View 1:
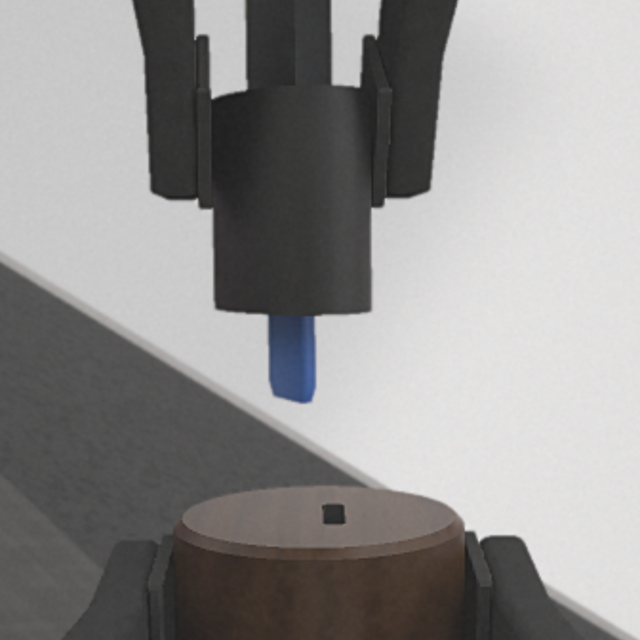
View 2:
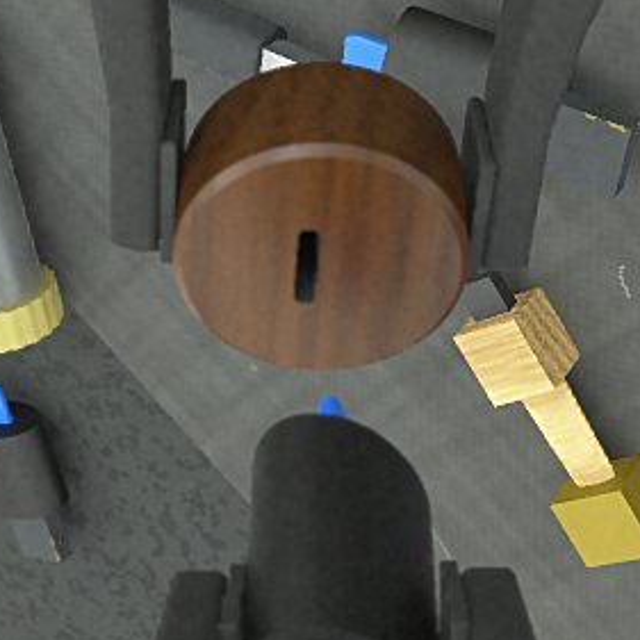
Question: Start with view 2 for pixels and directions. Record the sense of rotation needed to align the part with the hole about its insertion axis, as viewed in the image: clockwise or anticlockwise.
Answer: clockwise

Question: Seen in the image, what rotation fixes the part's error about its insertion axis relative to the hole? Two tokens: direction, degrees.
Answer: clockwise 26.7

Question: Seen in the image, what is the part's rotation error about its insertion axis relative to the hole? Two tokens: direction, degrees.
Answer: anticlockwise 26.7

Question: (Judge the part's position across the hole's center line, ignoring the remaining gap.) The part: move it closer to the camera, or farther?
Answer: Closer

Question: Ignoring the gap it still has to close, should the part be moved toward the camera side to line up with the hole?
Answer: Yes

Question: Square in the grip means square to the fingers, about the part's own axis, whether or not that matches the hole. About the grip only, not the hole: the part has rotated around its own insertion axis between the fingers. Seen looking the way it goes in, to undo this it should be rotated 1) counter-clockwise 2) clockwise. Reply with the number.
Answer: 2

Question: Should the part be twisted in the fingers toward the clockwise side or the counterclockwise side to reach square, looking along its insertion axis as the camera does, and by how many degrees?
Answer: the clockwise side, 21.8 degrees

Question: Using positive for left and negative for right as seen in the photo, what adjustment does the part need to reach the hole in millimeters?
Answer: +3.8 mm

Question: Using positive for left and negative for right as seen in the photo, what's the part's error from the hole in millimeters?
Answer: -3.8 mm
